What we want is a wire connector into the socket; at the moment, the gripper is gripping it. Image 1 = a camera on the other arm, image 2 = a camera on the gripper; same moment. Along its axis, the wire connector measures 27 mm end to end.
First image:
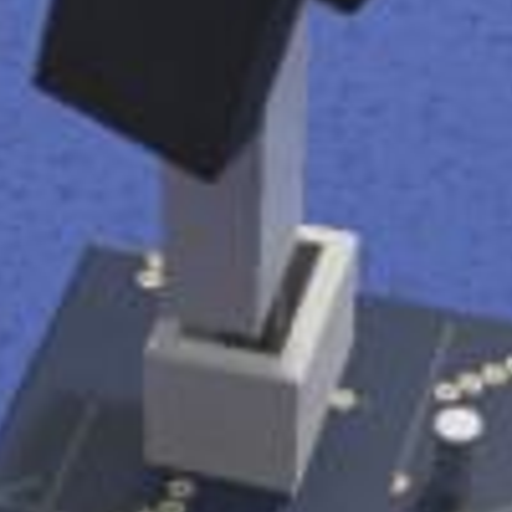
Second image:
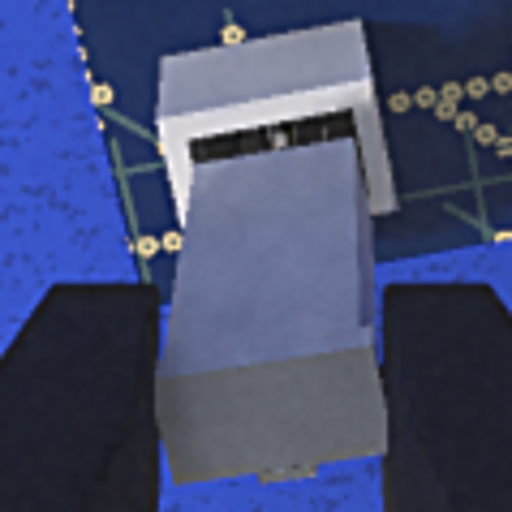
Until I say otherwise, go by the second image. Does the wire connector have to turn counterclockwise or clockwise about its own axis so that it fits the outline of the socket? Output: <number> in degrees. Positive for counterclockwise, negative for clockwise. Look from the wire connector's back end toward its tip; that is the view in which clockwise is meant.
-1
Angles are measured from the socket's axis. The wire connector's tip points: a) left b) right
b
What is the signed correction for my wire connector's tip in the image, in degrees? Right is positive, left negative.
-4°
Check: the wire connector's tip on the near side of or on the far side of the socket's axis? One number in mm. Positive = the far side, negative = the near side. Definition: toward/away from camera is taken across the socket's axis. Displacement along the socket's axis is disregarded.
2
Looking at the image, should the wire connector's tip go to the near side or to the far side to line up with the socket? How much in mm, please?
near side, 2 mm
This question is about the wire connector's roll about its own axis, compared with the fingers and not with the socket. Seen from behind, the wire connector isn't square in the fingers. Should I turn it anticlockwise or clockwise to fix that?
clockwise
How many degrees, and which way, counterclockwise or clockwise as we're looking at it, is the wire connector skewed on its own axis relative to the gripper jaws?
12 degrees counterclockwise
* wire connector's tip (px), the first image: (230, 279)
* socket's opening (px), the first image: (252, 289)
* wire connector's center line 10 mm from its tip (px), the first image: (234, 173)
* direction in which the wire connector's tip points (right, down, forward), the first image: [0.05, 0.78, 0.62]
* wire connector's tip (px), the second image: (282, 190)
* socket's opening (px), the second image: (278, 168)
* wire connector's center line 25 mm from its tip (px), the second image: (272, 394)
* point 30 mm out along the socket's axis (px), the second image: (294, 411)
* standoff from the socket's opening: 1 mm
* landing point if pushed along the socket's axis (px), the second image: (282, 187)
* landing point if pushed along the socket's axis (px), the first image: (230, 284)
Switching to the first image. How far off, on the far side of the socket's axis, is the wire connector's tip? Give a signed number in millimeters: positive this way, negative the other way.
0
